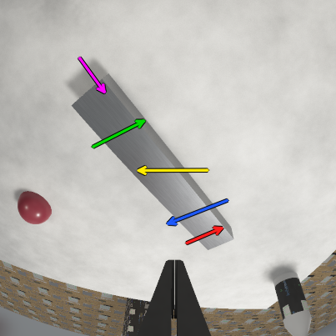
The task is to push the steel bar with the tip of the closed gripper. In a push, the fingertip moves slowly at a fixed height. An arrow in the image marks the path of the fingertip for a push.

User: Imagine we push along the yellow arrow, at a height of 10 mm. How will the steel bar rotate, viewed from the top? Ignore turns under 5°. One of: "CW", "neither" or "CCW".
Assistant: CCW
